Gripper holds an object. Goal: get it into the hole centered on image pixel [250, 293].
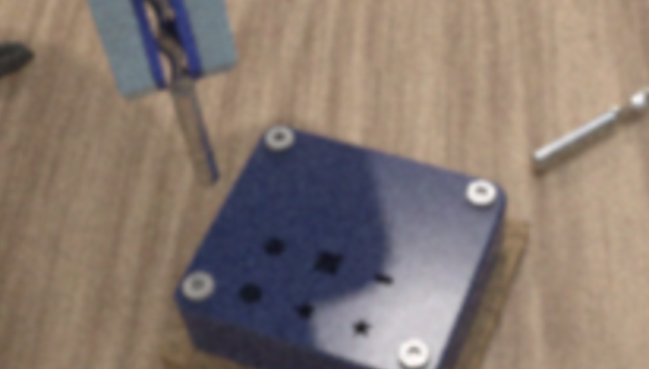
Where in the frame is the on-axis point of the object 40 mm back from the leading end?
[163, 24]

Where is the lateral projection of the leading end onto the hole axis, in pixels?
[228, 213]

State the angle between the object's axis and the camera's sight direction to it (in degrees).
40°

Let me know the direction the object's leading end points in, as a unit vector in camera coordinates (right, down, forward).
[0.06, 0.47, 0.88]

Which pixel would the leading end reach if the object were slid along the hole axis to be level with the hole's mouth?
[232, 260]

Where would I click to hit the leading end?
[208, 179]

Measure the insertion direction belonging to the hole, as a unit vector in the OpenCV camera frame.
[0.06, 0.47, 0.88]

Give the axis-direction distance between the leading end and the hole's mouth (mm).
27 mm

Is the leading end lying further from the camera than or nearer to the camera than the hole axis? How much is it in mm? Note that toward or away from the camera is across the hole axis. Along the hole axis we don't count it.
further, 9 mm

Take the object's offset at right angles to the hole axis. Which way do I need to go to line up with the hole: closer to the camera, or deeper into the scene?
Closer to the camera.

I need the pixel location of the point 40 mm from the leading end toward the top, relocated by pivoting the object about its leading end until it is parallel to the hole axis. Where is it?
[165, 25]
